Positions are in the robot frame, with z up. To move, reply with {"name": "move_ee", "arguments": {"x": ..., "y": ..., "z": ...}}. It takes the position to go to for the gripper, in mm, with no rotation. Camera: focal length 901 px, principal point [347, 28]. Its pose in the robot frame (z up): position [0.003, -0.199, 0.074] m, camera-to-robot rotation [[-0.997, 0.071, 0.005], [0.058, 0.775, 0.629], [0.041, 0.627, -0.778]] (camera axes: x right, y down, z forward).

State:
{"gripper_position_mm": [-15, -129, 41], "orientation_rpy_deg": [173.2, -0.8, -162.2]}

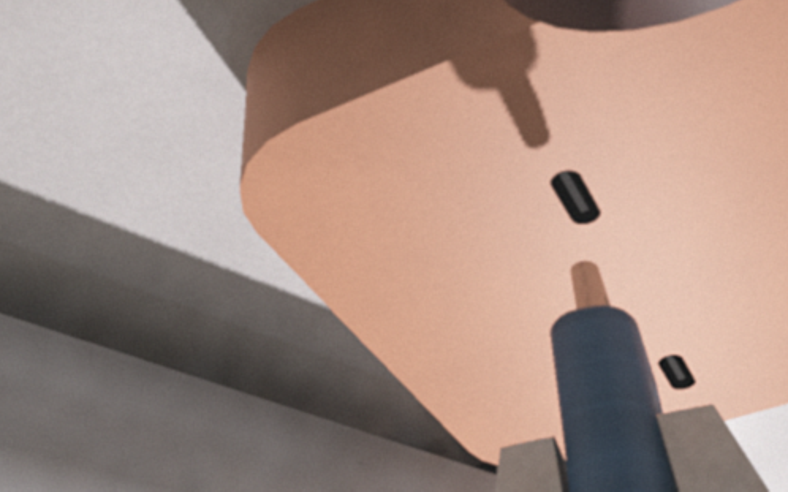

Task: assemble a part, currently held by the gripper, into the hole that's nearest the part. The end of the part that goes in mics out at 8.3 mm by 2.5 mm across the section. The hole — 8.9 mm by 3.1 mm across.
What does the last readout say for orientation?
[173.2, -0.8, -162.2]
